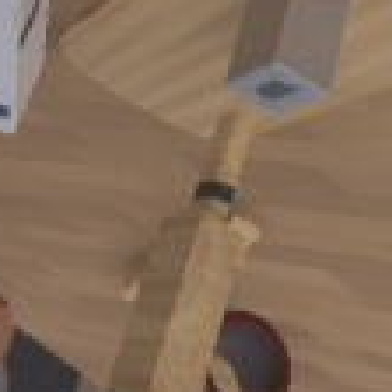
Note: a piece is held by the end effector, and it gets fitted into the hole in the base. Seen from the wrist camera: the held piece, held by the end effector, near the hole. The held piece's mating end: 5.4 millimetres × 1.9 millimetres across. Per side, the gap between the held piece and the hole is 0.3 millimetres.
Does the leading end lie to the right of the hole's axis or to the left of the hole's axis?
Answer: Left
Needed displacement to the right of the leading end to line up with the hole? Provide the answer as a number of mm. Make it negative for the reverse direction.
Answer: 3
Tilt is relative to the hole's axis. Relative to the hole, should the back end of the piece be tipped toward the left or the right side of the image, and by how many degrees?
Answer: Toward the right side, 2 degrees
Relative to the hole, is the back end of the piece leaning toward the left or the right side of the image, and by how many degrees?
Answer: Toward the left side, 2 degrees
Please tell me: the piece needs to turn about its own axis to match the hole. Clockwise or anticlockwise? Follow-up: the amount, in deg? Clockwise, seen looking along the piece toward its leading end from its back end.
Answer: Unclear from this view: probably between 12 degrees clockwise and 19 degrees anticlockwise. A closer look or another angle would help.
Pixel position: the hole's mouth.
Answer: (274, 91)
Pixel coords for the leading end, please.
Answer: (235, 116)
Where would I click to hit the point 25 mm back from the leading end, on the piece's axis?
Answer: (161, 363)
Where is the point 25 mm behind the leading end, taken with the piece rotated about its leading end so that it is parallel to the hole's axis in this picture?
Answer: (169, 363)
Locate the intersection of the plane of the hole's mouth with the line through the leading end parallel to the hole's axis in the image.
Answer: (246, 75)
